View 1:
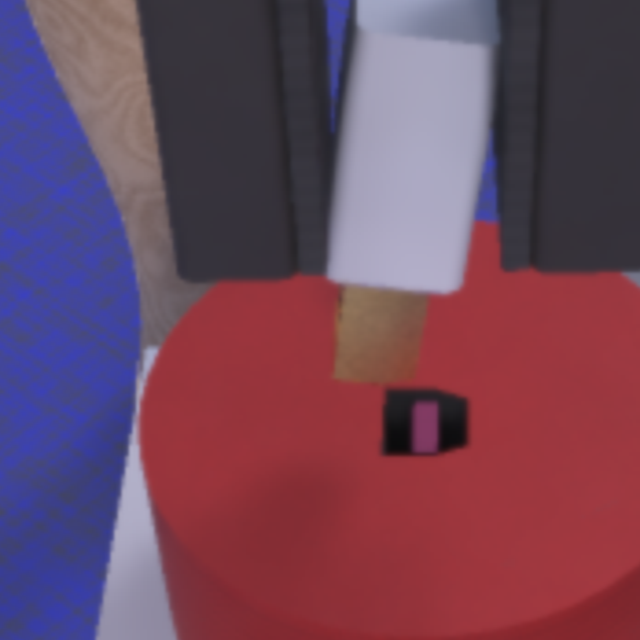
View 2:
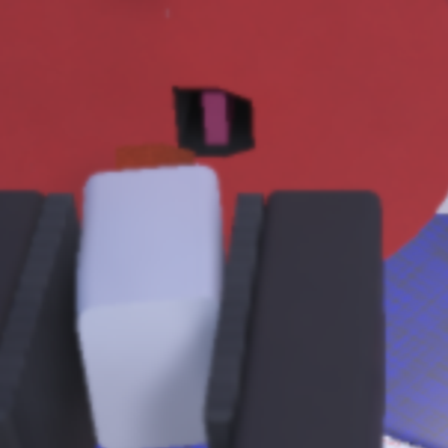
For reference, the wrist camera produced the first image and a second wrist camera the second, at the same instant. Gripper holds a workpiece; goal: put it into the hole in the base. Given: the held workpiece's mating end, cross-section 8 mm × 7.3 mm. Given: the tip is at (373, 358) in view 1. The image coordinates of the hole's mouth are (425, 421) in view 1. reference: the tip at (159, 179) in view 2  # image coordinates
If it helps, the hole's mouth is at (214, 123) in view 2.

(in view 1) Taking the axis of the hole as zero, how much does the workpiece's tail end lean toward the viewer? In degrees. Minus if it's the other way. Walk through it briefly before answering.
If it were straight, the workpiece would be seen about 45° from end-on
It's seen about 55° from end-on
Its tail end leans 55 - 45 = 10° away from the viewer, so its tip points toward the viewer
Answer: -10
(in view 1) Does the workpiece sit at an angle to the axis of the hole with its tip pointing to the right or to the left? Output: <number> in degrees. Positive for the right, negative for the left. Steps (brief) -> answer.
Tip at (373, 358)
30 mm back along its center line: (420, 50)
If it were straight, that would be at (360, 83)
The difference has a component of 60.1 px to the right
At about 12.8 px/mm, that's 60.1 / 12.8 = 4.7 mm
Its tail end leans asin(4.7 / 30) = 9° that way, so its tip points to the left
Answer: -9
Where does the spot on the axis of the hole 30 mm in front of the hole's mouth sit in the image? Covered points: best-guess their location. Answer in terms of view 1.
(421, 169)
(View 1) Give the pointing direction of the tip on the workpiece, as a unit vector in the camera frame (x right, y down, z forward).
[-0.12, 0.76, 0.64]
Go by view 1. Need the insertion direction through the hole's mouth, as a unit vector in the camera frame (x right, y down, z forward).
[0.03, 0.64, 0.77]
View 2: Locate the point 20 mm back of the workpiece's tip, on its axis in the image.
(159, 283)
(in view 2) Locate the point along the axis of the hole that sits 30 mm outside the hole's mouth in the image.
(177, 322)
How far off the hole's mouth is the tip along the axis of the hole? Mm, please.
8.8 mm
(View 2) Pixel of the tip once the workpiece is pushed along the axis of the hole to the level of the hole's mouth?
(170, 126)
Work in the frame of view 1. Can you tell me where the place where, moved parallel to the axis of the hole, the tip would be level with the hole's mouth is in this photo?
(376, 425)
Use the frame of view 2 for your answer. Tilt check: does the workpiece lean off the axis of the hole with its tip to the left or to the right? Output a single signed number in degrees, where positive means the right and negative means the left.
-6
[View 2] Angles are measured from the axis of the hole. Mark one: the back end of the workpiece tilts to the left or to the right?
right
